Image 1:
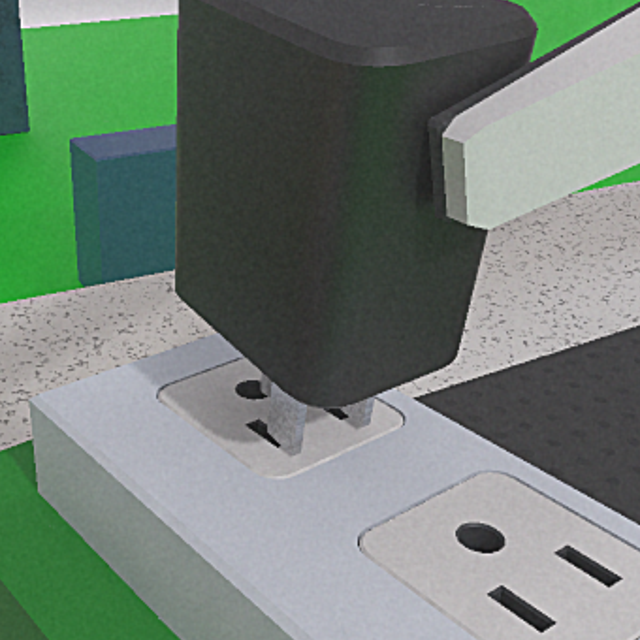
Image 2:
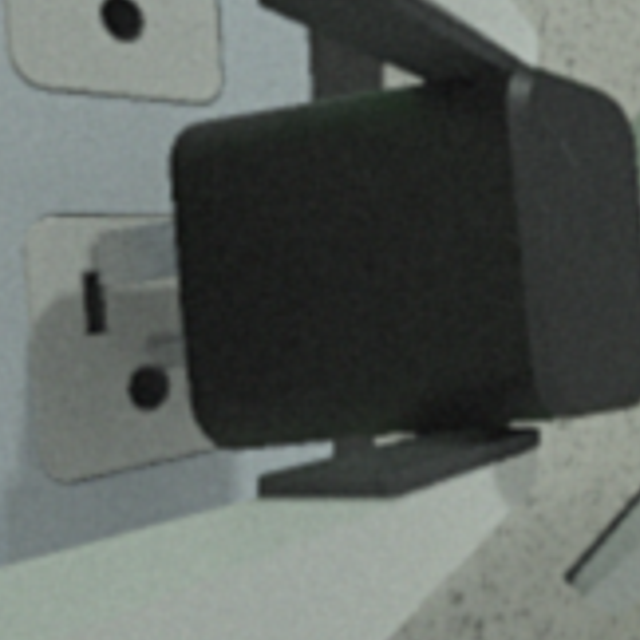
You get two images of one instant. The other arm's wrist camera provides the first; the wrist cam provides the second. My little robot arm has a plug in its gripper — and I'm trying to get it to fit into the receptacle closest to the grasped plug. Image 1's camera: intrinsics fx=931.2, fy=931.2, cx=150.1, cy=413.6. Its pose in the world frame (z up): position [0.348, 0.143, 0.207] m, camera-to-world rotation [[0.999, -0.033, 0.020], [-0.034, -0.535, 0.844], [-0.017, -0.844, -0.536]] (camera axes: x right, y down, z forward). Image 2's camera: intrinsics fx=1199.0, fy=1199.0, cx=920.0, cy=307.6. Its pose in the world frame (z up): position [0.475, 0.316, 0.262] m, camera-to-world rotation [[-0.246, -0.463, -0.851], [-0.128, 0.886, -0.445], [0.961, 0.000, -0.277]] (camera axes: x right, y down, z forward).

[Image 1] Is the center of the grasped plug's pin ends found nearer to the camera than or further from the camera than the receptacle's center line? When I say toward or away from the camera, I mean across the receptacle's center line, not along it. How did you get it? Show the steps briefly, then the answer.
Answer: Image 1: tip at [297, 411], receptacle at [277, 405]
Image 2: tip at [152, 302], receptacle at [145, 340]
Let g be the gap along the axis, d the offset away from image 1's camera, and s the offset to the right in image 1
s ≈ 3.1 mm
In image 1 it looks -0.7 mm out along the axis: 0.85 g + 0.53 d - 0.01 s = -0.7
In image 2 it looks 0.6 mm out along the axis: 0.66 g - 0.45 d - 0.6 s = 0.6
Solving: g = 1.4 mm, d = -3.5 mm
=> nearer

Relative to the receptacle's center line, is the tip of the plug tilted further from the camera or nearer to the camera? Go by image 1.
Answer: further

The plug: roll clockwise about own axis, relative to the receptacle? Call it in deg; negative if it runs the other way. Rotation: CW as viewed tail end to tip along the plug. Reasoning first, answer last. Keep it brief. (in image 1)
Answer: Across its tip, its midline runs from [259, 426] to [334, 396]
Matched to the receptacle, that would run from [261, 428] to [332, 394]
So it's rolled about 5° clockwise
=> 5
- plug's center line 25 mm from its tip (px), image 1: [314, 267]
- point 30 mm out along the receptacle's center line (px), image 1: [289, 222]
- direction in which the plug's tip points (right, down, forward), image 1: [0.01, 0.77, 0.63]
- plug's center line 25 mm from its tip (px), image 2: [326, 279]
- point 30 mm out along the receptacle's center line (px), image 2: [347, 342]
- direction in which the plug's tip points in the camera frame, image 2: [-0.97, 0.11, 0.23]
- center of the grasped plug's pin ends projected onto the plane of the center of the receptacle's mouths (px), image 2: [143, 302]
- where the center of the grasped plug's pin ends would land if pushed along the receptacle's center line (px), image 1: [297, 418]

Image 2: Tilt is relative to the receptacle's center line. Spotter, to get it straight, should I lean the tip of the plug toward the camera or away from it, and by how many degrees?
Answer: Away from the camera, 3°
